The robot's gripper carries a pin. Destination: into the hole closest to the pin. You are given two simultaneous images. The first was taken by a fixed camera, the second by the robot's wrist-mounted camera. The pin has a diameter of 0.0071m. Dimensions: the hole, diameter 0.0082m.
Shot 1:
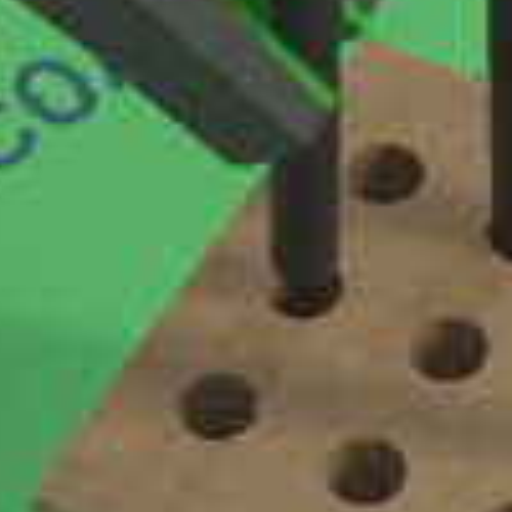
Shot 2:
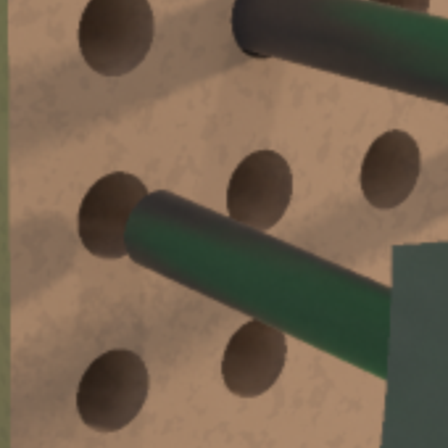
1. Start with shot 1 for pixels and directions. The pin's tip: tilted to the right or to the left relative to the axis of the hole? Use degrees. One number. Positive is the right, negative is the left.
-2

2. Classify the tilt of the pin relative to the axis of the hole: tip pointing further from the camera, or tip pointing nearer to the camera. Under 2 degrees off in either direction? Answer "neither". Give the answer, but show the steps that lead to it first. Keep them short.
If it were straight, the pin would be seen about 38° from end-on
It's seen about 30° from end-on
Its rear end leans 38 - 30 = 8° nearer to the camera, so its tip points further from the camera
=> further
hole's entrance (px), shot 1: [303, 287]
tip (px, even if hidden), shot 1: [304, 258]
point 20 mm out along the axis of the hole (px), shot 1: [293, 164]
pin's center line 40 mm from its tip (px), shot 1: [303, 46]
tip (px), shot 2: [148, 225]
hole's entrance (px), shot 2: [114, 216]
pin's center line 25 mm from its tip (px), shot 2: [353, 317]
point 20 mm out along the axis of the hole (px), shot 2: [252, 269]
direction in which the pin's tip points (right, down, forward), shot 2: [-0.73, -0.34, 0.60]
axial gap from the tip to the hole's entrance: 4.8 mm
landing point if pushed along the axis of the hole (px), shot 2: [117, 213]
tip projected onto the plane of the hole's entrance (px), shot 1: [306, 287]

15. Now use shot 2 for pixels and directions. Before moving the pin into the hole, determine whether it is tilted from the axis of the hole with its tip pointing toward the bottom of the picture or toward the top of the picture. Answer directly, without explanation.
up

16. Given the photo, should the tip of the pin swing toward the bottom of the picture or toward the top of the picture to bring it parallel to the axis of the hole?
down
